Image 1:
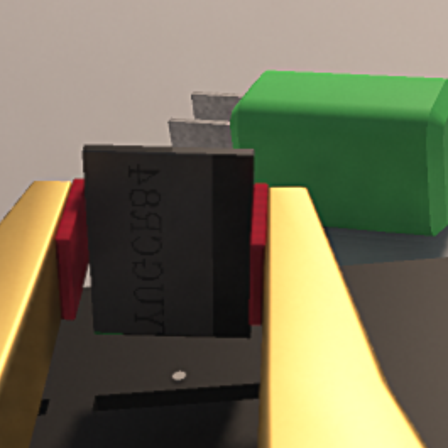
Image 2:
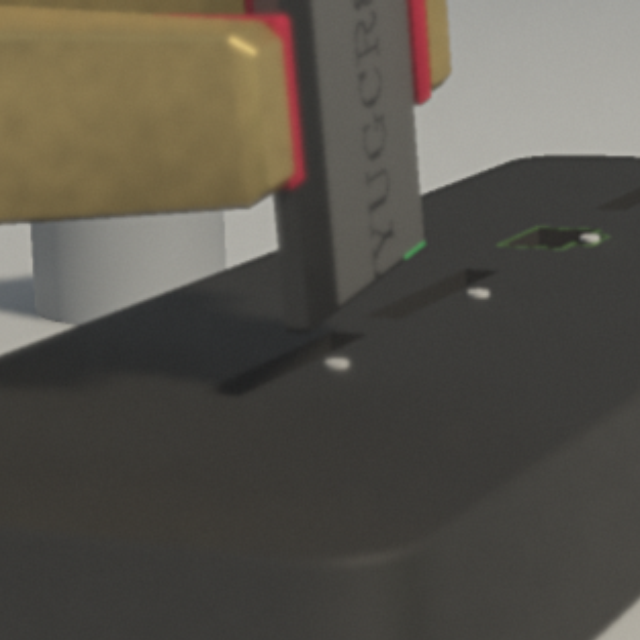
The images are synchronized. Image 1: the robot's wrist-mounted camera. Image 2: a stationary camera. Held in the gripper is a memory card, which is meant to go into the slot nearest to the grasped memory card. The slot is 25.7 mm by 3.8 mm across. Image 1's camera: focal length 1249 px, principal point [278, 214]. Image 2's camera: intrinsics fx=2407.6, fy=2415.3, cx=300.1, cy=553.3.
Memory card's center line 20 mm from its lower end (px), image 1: [170, 222]
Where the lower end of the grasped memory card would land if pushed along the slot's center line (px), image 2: [360, 367]

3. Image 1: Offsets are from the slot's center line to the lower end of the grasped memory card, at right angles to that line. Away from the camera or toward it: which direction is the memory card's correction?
Toward the camera.

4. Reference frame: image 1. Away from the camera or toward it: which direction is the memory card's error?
Away from the camera.
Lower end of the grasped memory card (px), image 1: [173, 333]
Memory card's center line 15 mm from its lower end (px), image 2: [343, 114]
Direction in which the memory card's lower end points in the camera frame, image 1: [-0.02, 0.85, 0.52]

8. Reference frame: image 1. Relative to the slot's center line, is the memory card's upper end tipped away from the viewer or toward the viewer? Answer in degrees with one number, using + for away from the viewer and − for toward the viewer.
-2

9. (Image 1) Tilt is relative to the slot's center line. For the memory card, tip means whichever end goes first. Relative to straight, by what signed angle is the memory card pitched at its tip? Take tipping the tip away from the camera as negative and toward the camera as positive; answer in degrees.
-2°
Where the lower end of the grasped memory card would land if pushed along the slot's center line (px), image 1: [179, 368]
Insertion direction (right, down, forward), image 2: [0.03, 0.96, 0.30]

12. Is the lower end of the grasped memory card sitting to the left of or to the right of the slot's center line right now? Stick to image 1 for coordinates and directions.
Right

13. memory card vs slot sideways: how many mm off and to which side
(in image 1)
1.2 mm, right
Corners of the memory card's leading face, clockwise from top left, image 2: [286, 333], [402, 245], [424, 246], [309, 334]
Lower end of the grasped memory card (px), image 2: [358, 287]
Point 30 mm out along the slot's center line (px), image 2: [277, 11]

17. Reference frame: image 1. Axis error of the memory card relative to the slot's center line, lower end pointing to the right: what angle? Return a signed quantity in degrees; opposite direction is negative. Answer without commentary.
-7

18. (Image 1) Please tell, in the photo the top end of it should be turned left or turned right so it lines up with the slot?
left
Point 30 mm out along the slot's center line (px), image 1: [145, 229]
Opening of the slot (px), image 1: [177, 397]
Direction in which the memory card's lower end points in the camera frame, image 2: [0.09, 0.91, 0.40]
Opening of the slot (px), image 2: [288, 362]

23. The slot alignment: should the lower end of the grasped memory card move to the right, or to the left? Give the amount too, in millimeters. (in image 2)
Left, 6.3 mm
